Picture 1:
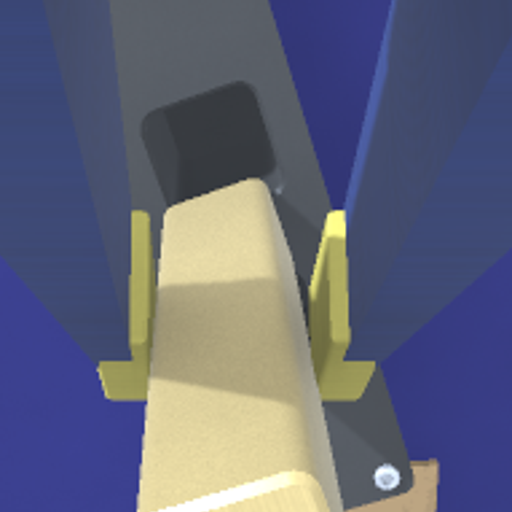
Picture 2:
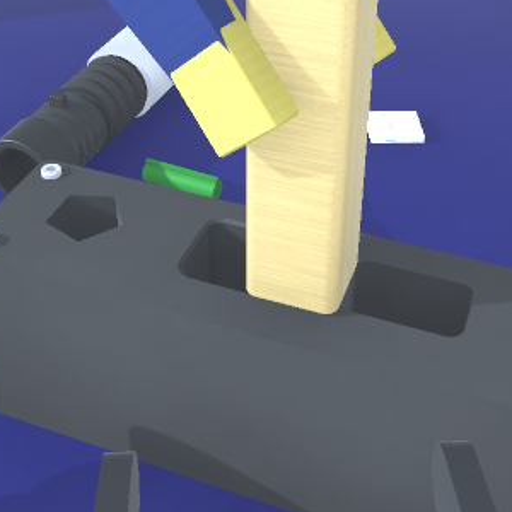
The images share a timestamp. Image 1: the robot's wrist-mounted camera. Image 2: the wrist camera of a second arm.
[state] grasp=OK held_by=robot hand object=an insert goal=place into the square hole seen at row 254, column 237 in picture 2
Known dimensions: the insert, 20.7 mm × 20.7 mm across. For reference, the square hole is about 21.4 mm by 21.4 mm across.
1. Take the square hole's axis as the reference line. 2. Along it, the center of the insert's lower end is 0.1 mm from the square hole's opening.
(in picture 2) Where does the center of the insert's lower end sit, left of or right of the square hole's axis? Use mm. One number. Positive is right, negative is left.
15

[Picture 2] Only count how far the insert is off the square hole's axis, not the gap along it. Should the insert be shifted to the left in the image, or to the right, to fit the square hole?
It should be shifted to the left.

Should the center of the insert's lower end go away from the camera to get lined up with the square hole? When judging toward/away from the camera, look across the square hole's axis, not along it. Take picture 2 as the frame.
yes

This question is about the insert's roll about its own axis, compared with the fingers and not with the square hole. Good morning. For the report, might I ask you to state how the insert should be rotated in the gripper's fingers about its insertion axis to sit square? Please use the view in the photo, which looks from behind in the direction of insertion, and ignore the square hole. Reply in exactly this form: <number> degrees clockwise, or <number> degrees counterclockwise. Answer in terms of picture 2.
20 degrees clockwise

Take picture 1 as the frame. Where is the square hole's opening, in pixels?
[213, 155]

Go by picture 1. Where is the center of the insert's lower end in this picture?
[228, 240]

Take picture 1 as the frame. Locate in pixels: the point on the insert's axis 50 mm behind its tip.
[235, 348]

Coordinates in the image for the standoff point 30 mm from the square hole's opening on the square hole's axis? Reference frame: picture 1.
[215, 204]

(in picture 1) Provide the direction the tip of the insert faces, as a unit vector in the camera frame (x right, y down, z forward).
[0.00, -0.44, 0.90]

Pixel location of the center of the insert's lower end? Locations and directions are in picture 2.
[302, 278]

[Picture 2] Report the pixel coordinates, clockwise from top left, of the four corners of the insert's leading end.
[276, 243], [354, 262], [331, 316], [248, 294]

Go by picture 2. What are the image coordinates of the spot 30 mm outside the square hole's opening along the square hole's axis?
[236, 145]

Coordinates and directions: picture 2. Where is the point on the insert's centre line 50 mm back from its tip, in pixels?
[310, 83]

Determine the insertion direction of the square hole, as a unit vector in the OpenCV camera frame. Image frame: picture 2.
[0.01, 0.84, 0.55]

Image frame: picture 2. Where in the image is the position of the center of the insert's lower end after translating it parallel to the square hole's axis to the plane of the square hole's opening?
[302, 278]

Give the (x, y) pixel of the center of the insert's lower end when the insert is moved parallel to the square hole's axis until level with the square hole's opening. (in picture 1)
[228, 240]
